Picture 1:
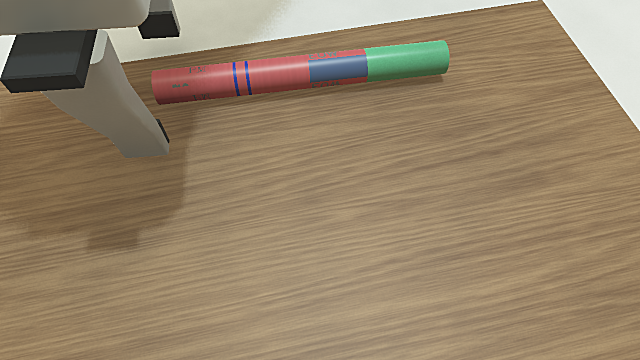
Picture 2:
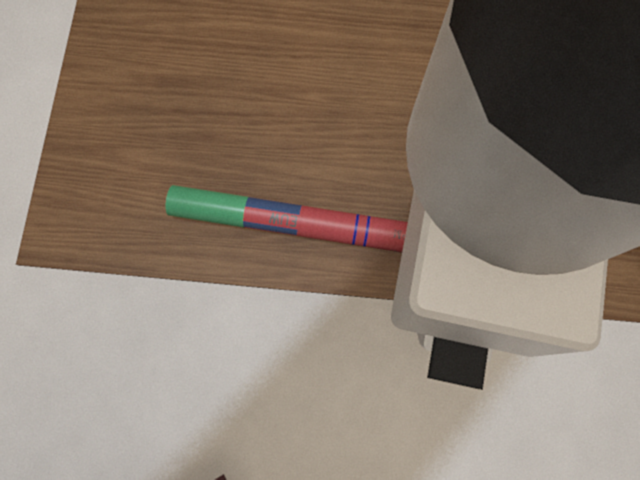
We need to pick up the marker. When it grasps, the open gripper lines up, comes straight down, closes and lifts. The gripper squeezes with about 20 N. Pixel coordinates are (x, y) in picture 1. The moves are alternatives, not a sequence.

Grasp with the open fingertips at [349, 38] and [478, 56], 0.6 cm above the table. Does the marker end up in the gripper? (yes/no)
no

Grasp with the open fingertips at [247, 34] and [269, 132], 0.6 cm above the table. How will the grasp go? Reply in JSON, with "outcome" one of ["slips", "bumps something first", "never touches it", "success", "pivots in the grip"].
{"outcome": "success"}

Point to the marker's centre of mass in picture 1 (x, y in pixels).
[304, 72]

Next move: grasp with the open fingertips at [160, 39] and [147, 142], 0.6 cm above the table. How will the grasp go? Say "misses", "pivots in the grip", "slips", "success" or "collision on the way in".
success

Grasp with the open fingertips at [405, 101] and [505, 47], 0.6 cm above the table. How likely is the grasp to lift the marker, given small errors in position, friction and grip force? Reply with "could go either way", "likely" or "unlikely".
unlikely

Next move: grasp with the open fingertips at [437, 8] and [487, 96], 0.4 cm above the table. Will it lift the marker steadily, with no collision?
No.

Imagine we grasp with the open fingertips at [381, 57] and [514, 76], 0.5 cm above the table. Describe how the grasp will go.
A finger hits the marker on the way in.

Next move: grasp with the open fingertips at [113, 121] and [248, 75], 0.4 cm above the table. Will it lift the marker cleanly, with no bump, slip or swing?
No

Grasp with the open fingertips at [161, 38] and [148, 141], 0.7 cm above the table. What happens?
It's held firmly, and lifts cleanly.

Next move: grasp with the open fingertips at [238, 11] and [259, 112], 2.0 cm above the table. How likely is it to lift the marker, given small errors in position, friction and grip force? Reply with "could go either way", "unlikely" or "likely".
unlikely
